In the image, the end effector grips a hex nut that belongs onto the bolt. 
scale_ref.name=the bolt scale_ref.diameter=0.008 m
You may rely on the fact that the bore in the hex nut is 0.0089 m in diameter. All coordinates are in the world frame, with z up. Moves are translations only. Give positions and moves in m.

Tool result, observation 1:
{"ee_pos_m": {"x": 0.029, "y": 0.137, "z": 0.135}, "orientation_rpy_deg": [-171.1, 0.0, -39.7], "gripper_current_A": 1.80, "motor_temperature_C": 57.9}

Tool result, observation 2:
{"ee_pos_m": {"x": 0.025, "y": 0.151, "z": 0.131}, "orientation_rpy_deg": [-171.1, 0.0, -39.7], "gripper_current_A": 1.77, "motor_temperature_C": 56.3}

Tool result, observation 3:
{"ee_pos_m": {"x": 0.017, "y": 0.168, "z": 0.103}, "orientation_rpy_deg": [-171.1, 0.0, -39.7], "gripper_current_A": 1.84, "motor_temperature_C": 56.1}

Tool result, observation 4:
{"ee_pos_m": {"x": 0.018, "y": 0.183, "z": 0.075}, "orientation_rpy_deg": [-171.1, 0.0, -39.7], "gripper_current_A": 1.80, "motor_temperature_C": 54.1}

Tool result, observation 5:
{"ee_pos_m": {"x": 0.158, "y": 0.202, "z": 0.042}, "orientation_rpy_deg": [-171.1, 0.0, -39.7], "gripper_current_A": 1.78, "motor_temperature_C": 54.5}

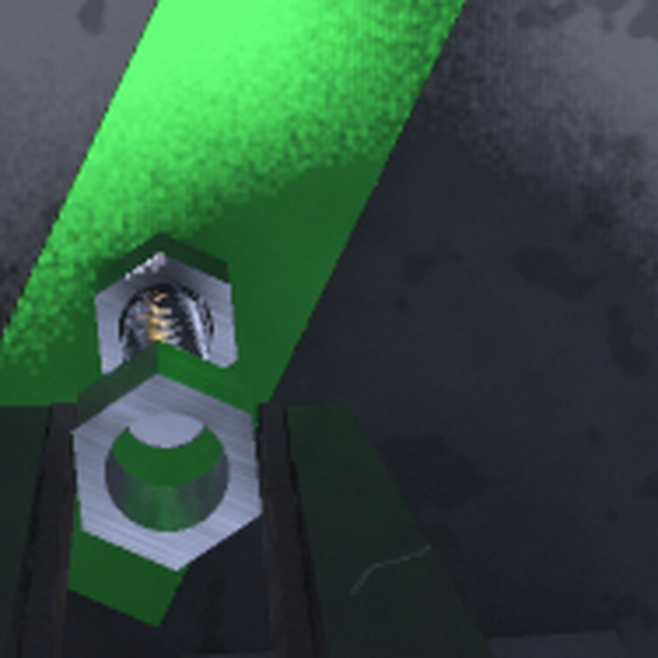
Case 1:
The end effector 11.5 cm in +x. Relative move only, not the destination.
{"x": 0.115, "y": 0.000, "z": 0.000}

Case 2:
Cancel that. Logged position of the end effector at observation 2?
{"x": 0.025, "y": 0.151, "z": 0.131}
